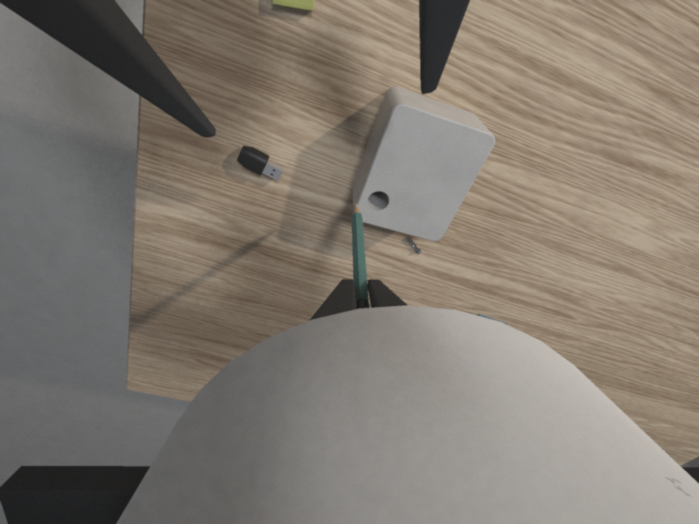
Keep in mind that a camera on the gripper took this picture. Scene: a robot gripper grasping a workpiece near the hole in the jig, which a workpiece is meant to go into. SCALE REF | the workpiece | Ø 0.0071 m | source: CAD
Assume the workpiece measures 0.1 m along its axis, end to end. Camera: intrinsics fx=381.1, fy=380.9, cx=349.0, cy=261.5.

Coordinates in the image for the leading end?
(356, 204)

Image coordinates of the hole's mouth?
(378, 200)

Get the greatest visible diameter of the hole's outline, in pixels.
22 px

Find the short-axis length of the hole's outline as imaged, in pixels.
19 px

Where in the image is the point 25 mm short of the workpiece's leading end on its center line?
(357, 225)

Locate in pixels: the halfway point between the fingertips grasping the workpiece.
(360, 283)

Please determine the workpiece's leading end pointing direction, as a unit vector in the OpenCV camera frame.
[-0.01, -0.61, 0.79]

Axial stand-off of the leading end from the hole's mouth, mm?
0.2 mm

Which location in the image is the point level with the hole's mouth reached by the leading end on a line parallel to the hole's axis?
(356, 204)

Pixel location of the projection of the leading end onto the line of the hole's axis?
(378, 201)

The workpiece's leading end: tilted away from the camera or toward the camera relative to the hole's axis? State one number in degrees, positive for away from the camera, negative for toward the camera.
0

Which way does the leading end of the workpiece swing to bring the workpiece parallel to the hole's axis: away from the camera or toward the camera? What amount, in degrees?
0°

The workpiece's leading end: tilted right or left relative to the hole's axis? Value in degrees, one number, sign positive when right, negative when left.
0

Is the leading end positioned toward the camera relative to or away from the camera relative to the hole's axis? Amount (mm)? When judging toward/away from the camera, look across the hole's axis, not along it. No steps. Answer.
Away, 0.6 mm

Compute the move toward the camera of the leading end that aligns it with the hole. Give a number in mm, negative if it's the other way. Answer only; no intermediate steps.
0.6

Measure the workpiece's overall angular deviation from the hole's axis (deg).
0°
